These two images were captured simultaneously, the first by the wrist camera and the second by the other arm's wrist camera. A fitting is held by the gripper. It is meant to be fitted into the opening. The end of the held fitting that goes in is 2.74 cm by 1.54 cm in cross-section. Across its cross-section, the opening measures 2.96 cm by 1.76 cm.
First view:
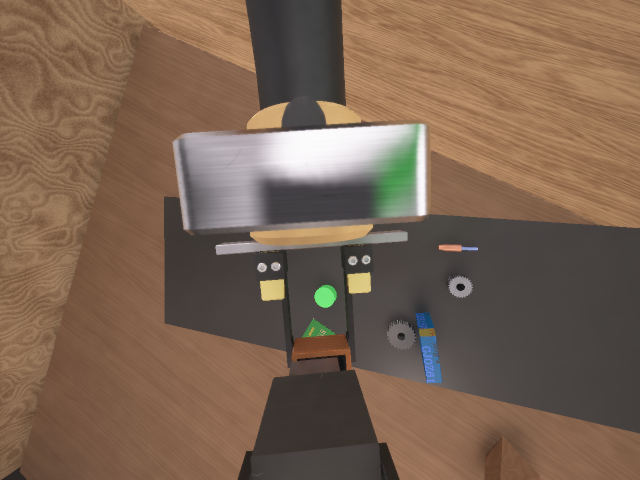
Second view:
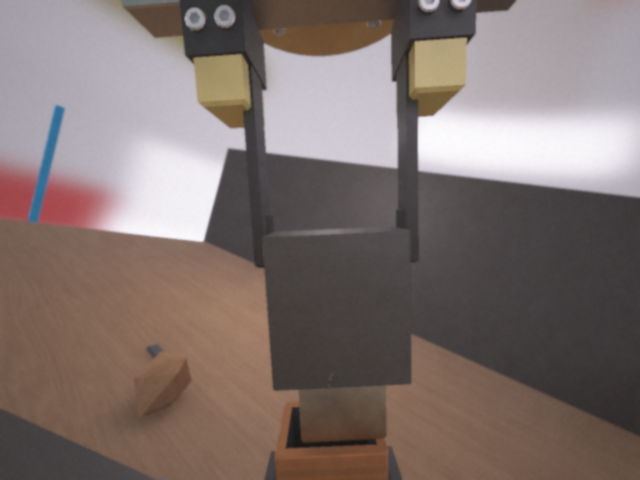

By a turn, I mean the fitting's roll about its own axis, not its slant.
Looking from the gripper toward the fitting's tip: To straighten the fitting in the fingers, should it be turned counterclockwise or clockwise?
Clockwise
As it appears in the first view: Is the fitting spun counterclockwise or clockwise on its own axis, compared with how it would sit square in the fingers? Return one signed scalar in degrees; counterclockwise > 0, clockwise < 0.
+3
